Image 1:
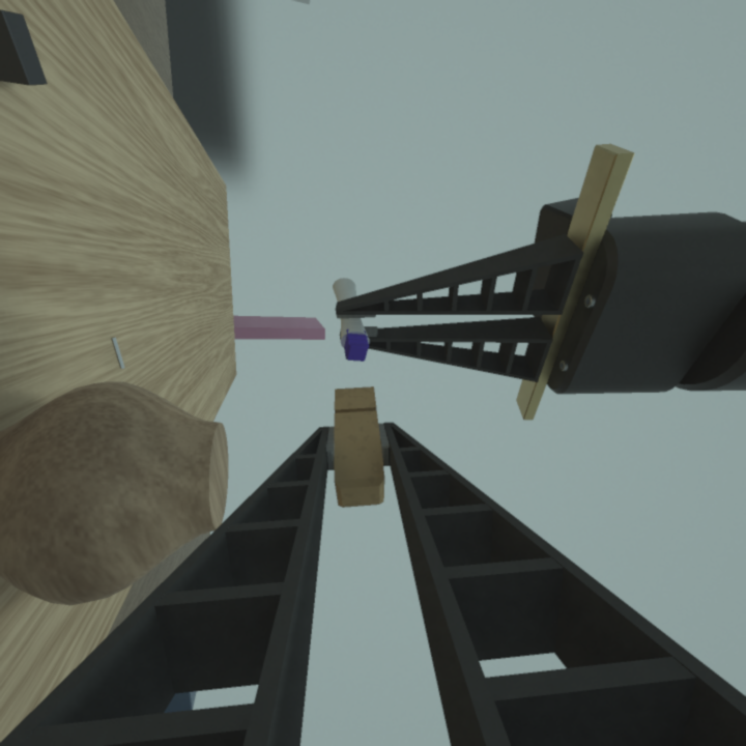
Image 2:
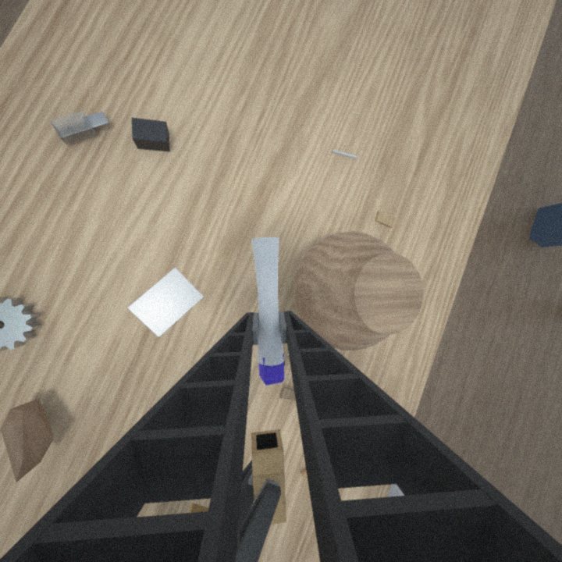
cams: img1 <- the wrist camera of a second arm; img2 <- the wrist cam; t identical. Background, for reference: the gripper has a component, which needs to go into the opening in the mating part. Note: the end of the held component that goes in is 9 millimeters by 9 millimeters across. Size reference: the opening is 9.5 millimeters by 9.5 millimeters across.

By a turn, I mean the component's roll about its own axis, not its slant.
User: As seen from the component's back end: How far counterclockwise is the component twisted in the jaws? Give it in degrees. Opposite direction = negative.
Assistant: 17
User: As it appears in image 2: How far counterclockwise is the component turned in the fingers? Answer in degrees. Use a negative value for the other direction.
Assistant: 17
